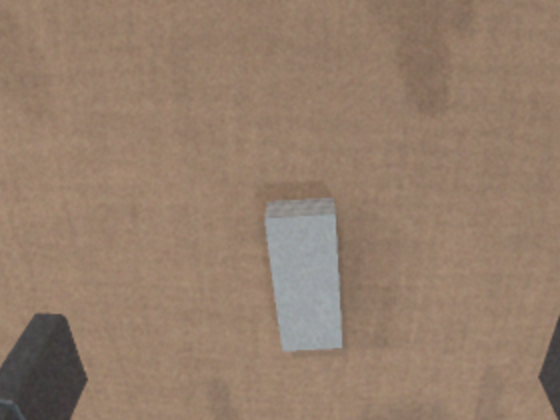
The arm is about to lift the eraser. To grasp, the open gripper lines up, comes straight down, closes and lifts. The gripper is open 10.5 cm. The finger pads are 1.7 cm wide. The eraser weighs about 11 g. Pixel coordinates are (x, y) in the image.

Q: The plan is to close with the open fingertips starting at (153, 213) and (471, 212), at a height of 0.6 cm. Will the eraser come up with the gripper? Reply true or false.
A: true
